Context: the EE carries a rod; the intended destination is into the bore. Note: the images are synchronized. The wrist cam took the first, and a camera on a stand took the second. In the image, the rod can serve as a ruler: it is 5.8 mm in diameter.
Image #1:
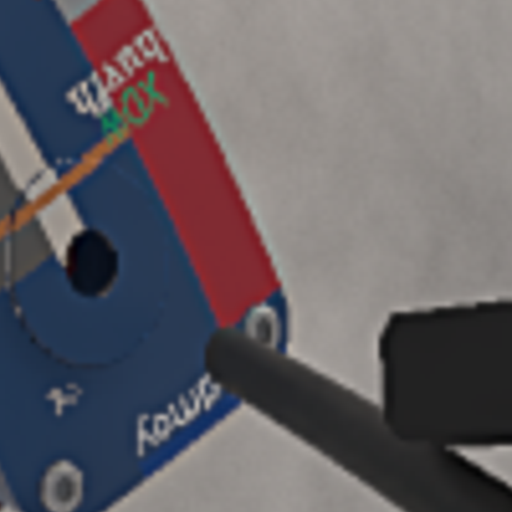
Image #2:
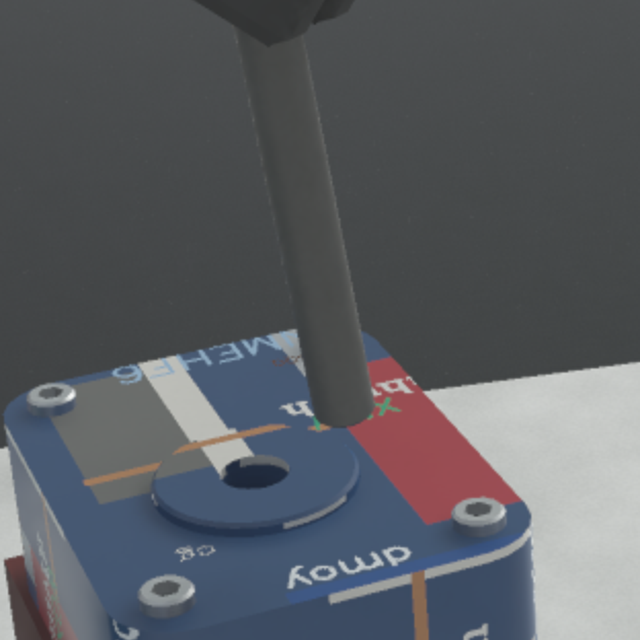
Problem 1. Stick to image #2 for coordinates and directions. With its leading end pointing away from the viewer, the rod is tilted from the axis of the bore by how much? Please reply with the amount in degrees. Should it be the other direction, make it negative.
3.6
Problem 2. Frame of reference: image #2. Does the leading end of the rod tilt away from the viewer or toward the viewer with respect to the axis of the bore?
Away
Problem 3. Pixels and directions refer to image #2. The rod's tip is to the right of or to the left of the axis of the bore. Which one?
Right
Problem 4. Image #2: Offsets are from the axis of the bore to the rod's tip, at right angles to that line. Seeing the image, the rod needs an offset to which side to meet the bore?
The left
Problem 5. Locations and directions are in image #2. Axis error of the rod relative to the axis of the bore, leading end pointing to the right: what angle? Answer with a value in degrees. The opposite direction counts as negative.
5.9
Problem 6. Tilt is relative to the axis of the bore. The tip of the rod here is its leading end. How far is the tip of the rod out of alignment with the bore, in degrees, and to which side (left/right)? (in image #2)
5.9 degrees, right
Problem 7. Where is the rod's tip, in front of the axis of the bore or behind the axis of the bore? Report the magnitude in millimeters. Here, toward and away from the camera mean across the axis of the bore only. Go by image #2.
In front, 10.4 mm
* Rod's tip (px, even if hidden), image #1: (225, 355)
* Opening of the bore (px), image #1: (91, 263)
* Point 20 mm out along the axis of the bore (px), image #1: (175, 276)
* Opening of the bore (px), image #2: (254, 472)
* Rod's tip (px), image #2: (345, 414)
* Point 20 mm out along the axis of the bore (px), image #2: (236, 288)
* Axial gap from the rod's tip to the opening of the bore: 10.8 mm
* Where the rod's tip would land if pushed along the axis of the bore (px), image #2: (353, 514)
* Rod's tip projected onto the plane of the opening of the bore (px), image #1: (179, 343)
